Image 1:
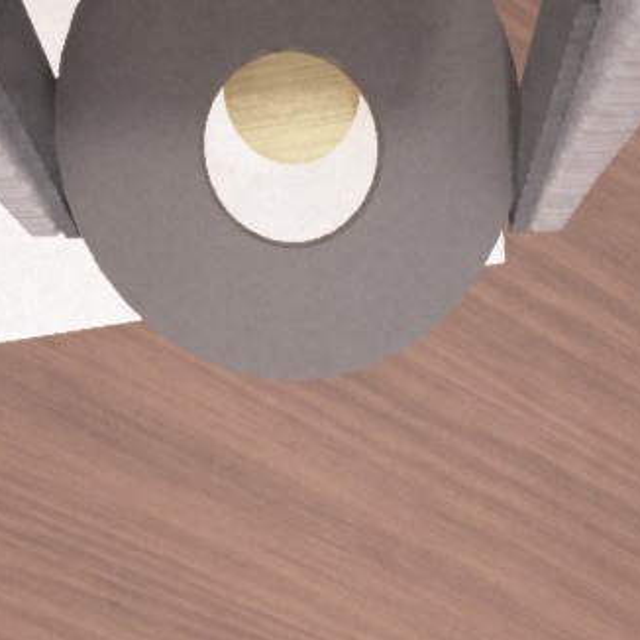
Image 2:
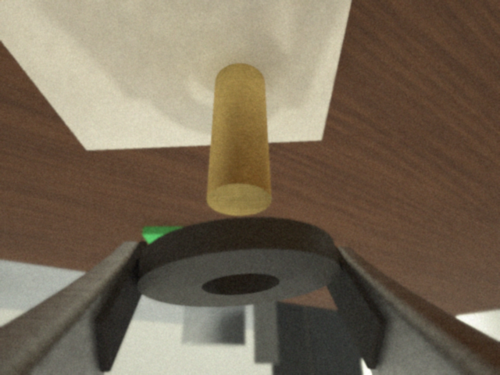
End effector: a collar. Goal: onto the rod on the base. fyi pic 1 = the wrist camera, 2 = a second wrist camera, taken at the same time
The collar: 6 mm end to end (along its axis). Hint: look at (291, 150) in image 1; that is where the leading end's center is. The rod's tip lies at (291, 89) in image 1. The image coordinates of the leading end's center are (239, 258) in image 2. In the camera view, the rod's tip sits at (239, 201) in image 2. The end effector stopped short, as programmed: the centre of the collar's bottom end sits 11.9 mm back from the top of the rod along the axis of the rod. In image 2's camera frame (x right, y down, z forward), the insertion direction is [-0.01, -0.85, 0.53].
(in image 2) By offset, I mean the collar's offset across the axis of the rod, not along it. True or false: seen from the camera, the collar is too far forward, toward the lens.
False
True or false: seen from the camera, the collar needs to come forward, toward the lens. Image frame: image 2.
True
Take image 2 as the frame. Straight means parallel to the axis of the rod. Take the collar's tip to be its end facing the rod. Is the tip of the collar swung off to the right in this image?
No.
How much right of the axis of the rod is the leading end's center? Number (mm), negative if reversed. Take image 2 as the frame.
0
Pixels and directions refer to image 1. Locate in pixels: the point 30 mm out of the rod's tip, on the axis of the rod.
(268, 71)
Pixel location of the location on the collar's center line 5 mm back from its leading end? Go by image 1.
(292, 151)
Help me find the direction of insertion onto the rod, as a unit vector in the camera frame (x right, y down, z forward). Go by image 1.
[0.01, -0.43, 0.90]
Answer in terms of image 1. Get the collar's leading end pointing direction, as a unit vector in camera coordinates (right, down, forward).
[-0.06, -0.42, 0.90]
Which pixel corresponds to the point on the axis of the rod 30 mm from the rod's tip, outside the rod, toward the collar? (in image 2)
(238, 343)
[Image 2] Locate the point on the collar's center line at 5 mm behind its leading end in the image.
(240, 280)
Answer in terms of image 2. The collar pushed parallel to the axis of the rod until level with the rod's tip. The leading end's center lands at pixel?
(239, 212)
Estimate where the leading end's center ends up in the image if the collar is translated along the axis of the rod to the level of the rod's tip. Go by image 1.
(297, 149)
